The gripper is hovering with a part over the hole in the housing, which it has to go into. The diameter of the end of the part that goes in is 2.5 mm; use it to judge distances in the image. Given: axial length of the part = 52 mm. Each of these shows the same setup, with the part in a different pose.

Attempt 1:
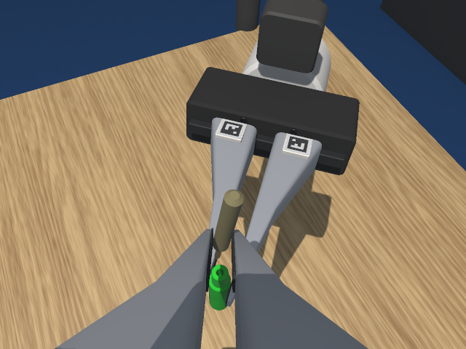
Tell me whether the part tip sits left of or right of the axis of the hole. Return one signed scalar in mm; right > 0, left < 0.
-1.7
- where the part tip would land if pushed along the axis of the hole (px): [216, 278]
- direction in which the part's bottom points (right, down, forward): [-0.14, 0.56, 0.82]

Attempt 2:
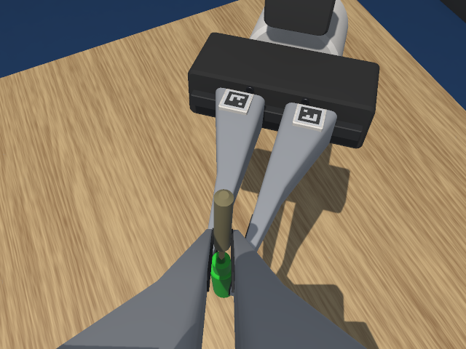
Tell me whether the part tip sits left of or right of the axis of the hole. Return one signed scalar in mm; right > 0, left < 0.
0.2
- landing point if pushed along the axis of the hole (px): [221, 260]
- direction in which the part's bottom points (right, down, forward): [-0.04, 0.56, 0.83]

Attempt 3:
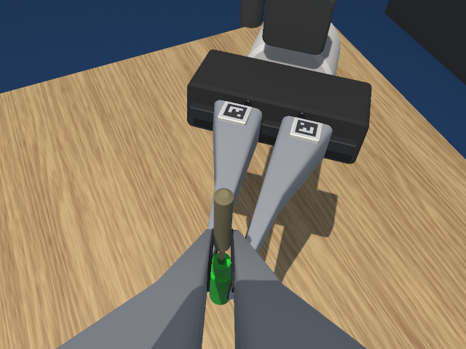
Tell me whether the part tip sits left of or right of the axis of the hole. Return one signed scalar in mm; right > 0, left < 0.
0.0
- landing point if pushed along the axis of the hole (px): [221, 260]
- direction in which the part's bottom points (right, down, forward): [-0.04, 0.57, 0.82]
